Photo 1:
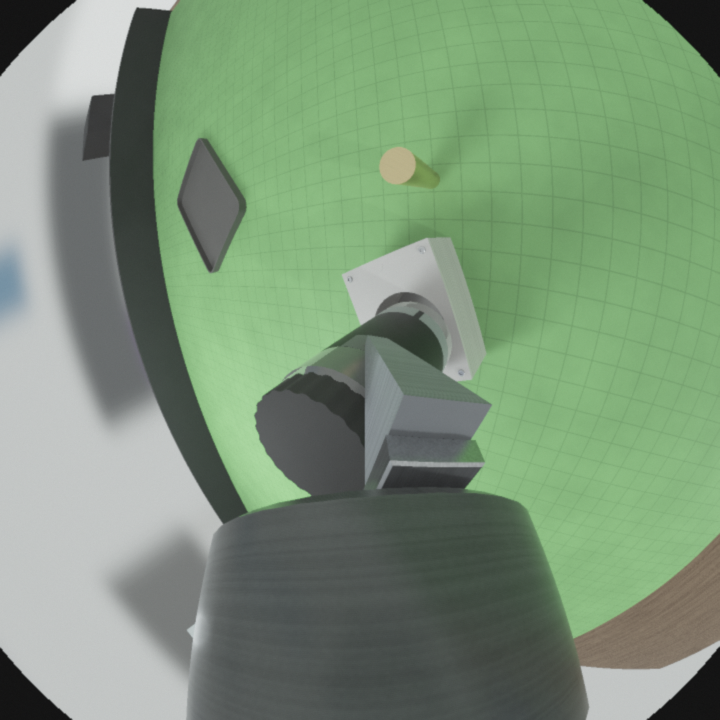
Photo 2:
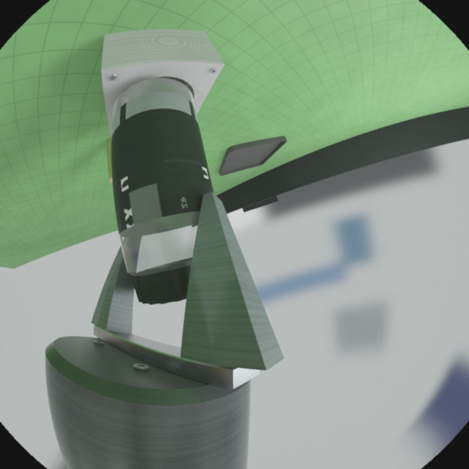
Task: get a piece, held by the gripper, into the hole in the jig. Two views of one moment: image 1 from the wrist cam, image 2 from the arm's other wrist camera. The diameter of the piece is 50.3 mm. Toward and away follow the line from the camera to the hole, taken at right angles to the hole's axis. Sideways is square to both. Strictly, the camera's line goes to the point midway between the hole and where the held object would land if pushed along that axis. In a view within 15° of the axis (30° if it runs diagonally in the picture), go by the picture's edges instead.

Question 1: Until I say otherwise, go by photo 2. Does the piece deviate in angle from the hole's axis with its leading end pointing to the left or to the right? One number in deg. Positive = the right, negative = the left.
+6.8
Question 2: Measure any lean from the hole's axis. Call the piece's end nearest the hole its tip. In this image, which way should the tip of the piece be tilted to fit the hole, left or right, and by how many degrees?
Left, 6.8 degrees
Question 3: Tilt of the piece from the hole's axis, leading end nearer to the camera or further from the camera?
further
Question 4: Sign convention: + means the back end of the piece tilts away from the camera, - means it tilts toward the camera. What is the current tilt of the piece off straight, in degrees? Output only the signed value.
-4.1
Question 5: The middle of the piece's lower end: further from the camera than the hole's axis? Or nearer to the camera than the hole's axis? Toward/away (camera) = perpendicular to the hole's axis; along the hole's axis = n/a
nearer
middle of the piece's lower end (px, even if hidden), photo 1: (412, 340)
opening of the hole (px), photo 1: (408, 332)
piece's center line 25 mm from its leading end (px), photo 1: (398, 356)
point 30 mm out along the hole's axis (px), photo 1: (384, 348)
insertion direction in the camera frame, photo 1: [0.57, -0.38, 0.73]
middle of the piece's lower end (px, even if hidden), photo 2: (153, 105)
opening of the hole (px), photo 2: (156, 105)
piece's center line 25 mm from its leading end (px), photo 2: (155, 136)
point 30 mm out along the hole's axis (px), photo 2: (165, 140)
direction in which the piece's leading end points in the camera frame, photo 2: [-0.23, -0.97, 0.00]
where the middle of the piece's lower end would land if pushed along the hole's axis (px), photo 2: (152, 101)
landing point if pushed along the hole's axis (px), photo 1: (415, 338)
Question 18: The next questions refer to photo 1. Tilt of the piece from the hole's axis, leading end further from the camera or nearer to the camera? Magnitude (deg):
6.4° further
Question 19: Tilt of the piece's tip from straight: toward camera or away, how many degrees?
Away, 6.4°
